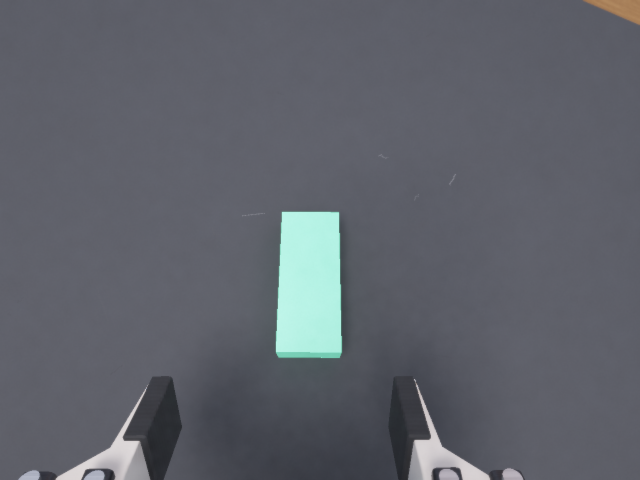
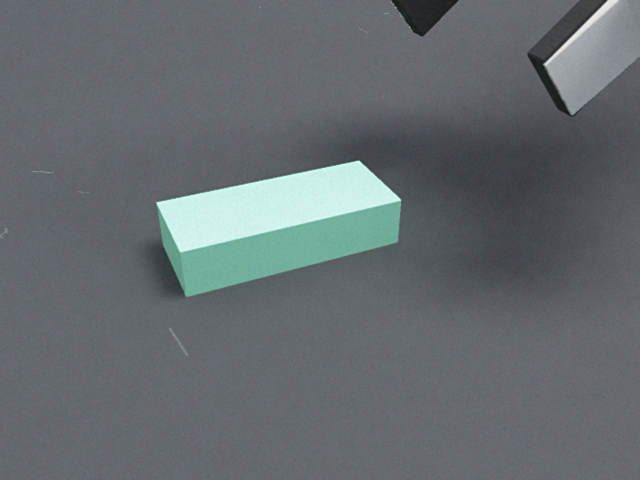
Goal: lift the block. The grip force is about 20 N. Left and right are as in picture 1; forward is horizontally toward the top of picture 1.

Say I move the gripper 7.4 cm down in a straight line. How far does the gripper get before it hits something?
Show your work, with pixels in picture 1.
Path of the gripper's tip: (284, 402) to (294, 409)
Height above the table: 6.1 cm to -1.3 cm
After 5.3 cm, a finger hits the table at (381, 427).
Answer: About 5.3 cm
